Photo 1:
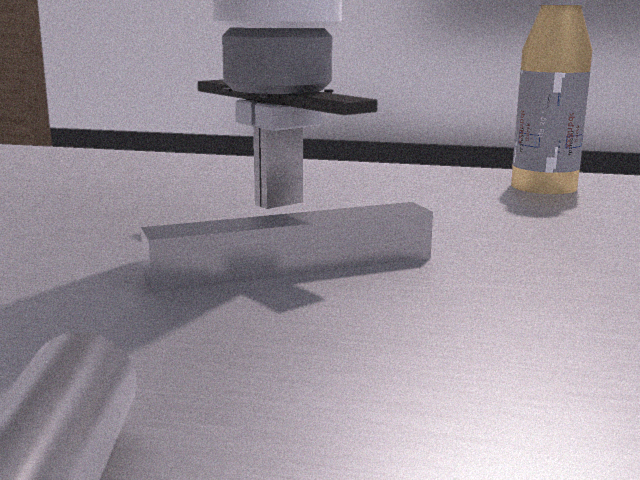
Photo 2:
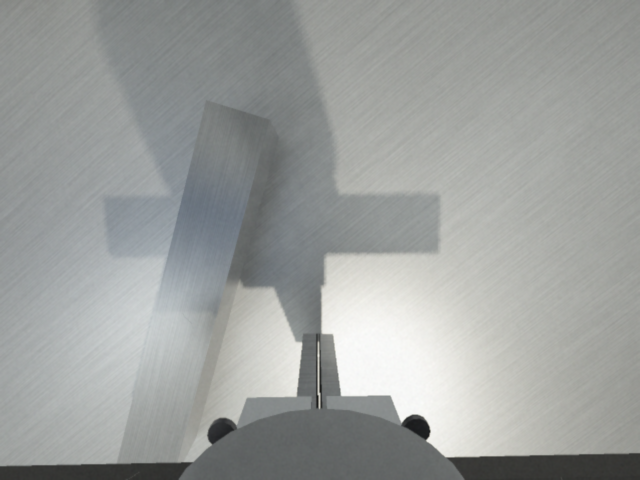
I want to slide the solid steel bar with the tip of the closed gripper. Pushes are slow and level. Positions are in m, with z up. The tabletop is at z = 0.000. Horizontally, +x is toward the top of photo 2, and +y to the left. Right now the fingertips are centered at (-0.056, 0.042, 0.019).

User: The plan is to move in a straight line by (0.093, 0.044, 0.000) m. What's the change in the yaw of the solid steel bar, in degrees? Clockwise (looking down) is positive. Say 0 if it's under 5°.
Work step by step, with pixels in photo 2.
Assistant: The push goes from (318, 363) to (192, 110).
In photo 2, it goes mostly up.
The center of mass is at (200, 296). Projected to the push's height, it's at (193, 301).
The push's line passes right of the center of mass.
Pushing up, right of the center of mass, turns it counterclockwise.
Answer: -19

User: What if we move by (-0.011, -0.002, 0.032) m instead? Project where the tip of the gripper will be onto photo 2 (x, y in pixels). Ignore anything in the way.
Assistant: (326, 458)

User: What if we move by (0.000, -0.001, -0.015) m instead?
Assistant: (321, 345)

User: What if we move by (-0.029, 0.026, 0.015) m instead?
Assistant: (241, 466)

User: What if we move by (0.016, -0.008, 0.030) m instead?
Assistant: (348, 364)

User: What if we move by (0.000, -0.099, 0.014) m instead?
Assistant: (610, 383)
